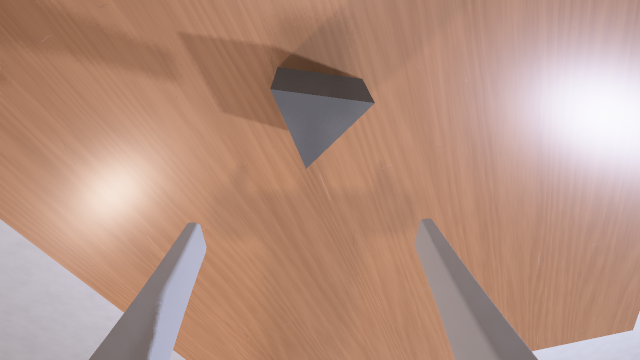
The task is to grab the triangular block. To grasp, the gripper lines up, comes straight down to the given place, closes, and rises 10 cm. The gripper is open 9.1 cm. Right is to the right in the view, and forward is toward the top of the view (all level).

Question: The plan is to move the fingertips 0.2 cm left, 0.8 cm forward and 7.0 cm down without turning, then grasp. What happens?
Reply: It slips out as the fingers close.
